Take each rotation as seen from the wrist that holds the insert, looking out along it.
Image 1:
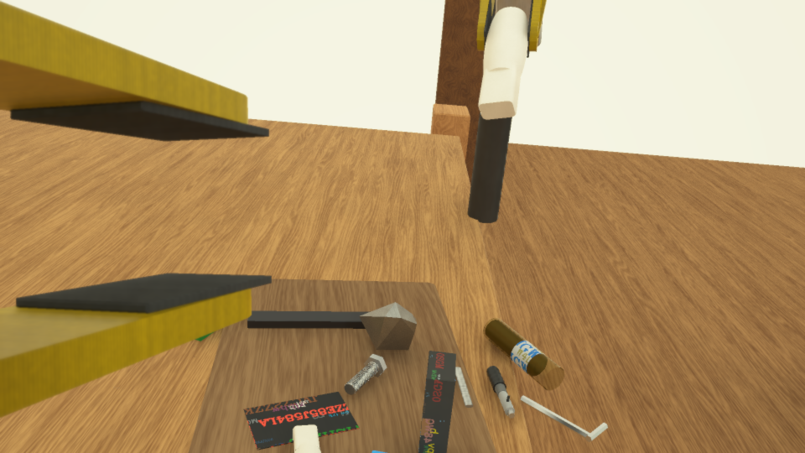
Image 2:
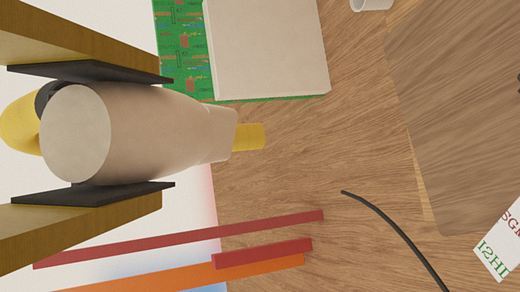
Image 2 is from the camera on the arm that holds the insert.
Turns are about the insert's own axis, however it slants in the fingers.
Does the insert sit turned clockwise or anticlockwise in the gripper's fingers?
clockwise
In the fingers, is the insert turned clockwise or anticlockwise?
clockwise
